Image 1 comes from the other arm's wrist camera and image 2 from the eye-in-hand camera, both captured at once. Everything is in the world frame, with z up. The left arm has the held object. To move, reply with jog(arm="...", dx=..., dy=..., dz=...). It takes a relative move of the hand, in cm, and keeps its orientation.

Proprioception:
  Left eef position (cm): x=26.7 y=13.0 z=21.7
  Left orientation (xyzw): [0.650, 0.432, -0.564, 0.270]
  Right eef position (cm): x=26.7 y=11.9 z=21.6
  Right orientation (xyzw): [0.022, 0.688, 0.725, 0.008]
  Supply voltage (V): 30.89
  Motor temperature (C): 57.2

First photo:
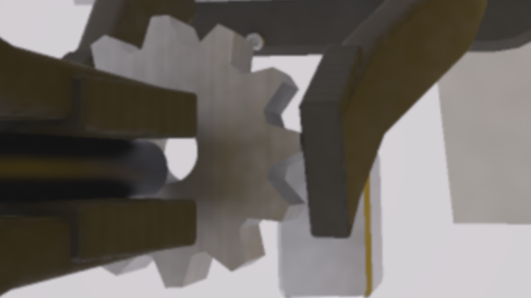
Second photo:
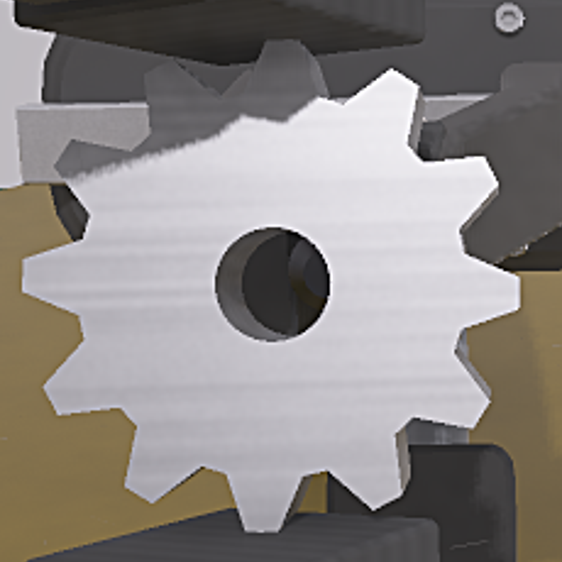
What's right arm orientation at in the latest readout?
[0.022, 0.688, 0.725, 0.008]
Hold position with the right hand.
jog(arm="right", dx=0.0, dy=0.0, dz=0.0)
